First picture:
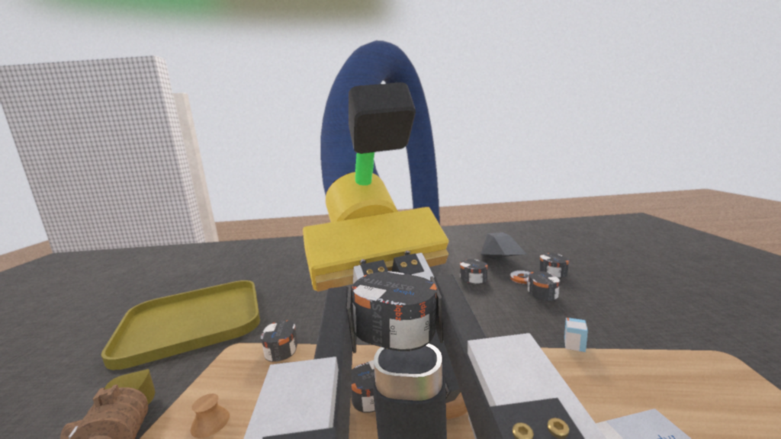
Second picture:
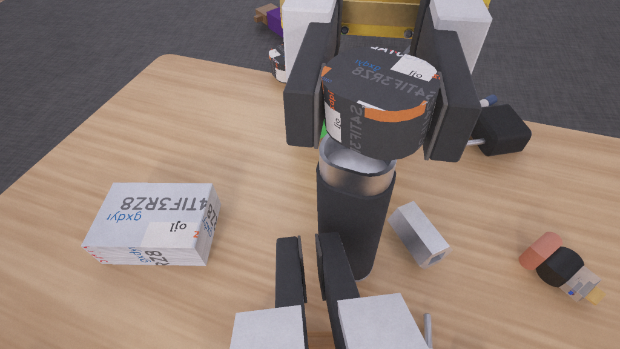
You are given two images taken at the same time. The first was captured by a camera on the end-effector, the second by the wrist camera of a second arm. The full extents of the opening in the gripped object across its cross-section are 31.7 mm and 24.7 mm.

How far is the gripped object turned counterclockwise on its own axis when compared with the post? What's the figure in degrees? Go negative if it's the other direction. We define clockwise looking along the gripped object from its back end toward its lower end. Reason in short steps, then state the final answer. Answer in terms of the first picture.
Across its lower end, its midline runs from [359, 320] to [433, 338]
Matched to the post, that would run from [355, 325] to [435, 332]
So it's rolled about 15° clockwise
Answer: -15
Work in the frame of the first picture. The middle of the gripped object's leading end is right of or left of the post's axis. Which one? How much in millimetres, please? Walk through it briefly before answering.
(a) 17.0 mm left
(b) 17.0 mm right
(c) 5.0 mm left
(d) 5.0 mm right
Lower end at [394, 329], post at [407, 357]
Gap along the axis ≈ 14.6 mm
Pushed straight on, it lands at [396, 357]
Its miss has a component of 10.9 px left
Scale that way ≈ 2.2 px/mm
Offset = 10.9 / 2.2 = 5.0 mm
Answer: c
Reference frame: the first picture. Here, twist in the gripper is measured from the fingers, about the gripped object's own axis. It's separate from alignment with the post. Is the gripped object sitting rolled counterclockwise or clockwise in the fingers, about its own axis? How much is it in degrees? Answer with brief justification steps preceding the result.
Across its lower end, its midline runs from [359, 320] to [433, 338]
Square in the fingers, that would run from [353, 331] to [434, 327]
So it's rolled about 29° clockwise
Answer: Clockwise, 29°
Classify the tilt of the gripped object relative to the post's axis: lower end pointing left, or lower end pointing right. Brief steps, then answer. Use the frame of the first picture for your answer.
Lower end at [394, 329]
20 mm back along its center line: [394, 287]
If it were straight, that would be at [391, 288]
The difference has a component of 2.6 px right
At about 2.33 px/mm, that's 2.6 / 2.33 = 1.1 mm
Its back end leans asin(1.1 / 20) = 3° that way, so its lower end points left
Answer: Left
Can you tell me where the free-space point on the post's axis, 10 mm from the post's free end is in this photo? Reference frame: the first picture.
[406, 338]
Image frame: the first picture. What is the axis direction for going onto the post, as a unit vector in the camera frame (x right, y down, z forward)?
[0.06, 0.96, 0.26]
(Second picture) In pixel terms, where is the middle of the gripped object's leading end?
[374, 125]
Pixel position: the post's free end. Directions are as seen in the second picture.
[358, 150]
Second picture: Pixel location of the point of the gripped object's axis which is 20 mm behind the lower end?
[378, 77]
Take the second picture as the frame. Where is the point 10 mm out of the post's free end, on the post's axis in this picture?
[360, 131]
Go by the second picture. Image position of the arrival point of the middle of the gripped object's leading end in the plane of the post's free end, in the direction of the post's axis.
[370, 153]
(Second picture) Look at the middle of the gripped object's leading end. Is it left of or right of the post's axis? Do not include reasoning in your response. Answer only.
Right
